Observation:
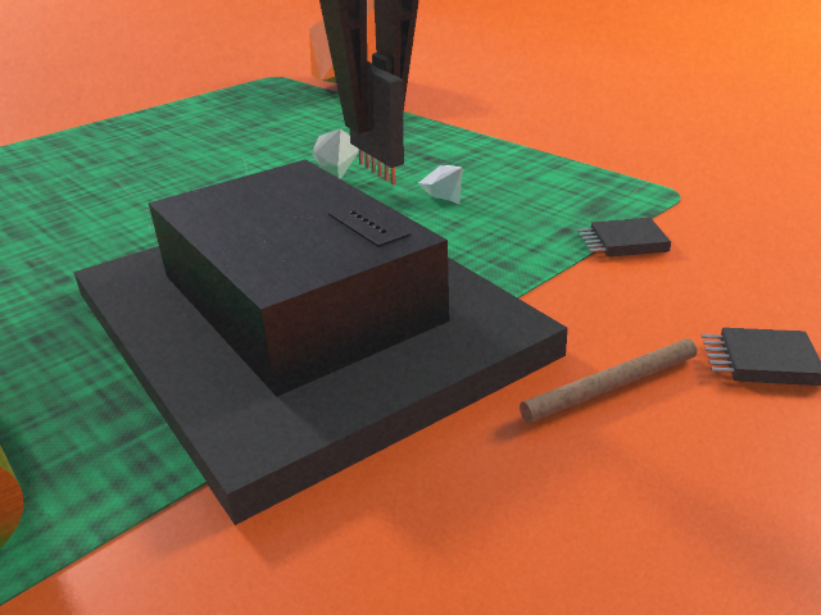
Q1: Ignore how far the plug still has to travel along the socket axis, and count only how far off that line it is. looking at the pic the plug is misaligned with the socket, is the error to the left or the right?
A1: to the right
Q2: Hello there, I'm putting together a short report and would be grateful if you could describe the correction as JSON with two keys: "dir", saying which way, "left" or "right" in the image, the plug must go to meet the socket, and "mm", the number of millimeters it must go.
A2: {"dir": "left", "mm": 4}
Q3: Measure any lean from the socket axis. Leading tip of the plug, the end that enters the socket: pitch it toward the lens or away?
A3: Toward the lens
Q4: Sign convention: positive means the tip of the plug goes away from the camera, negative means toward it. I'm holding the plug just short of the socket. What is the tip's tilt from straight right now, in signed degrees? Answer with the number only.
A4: 3
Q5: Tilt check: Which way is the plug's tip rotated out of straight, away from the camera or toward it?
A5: The tip is rotated 3° away from the camera.
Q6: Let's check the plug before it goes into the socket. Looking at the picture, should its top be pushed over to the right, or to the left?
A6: Left
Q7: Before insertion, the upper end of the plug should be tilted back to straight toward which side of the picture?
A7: Left
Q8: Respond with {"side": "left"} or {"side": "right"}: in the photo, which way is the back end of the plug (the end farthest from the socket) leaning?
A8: {"side": "right"}
